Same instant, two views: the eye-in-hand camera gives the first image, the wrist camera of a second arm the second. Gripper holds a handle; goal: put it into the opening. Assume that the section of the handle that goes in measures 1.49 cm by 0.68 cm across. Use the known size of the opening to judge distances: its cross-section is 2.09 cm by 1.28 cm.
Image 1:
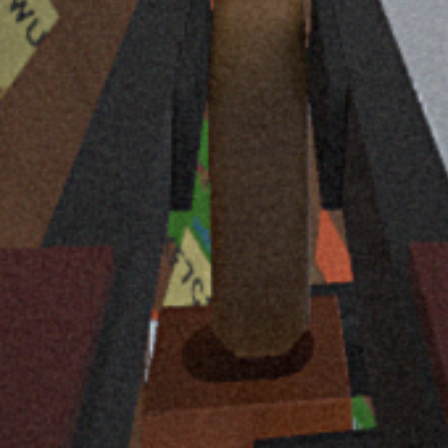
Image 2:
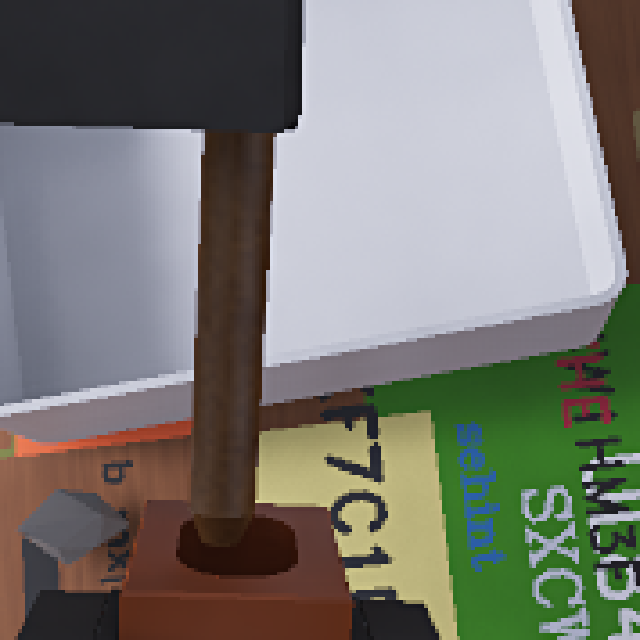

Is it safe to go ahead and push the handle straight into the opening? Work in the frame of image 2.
Yes. It's lined up and straight, so guide it straight in.
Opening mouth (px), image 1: (248, 348)
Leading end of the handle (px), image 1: (261, 346)
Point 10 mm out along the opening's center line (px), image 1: (247, 291)
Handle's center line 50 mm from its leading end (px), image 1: (258, 41)
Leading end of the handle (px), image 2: (220, 532)
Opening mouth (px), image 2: (237, 542)
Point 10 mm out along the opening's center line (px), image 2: (242, 453)
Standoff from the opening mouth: 1.8 mm
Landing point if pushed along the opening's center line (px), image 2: (220, 548)
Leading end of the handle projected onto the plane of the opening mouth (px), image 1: (261, 356)
